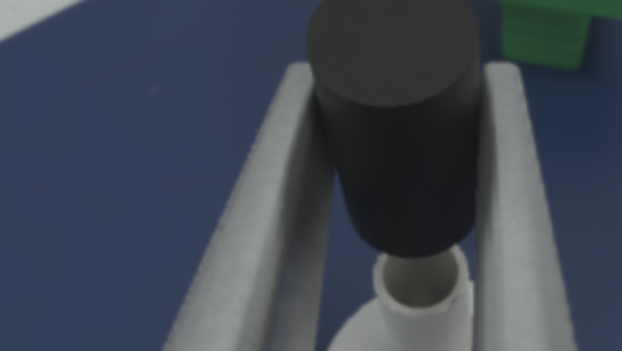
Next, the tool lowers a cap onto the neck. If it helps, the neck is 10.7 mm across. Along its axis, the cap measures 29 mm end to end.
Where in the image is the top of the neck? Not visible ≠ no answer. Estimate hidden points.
(420,272)
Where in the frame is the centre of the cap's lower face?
(415,197)
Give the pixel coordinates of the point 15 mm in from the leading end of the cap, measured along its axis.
(404,120)
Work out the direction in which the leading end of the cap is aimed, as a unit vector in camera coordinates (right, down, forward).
[0.00, 0.58, 0.81]
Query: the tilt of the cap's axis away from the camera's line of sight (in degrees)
29
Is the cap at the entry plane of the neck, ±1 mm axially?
No
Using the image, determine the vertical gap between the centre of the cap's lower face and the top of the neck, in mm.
14
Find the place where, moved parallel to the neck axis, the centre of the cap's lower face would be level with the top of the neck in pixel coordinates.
(423,255)
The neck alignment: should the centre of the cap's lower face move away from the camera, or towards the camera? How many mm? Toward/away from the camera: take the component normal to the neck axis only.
2 mm towards
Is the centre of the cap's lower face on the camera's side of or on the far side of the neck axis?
Far side
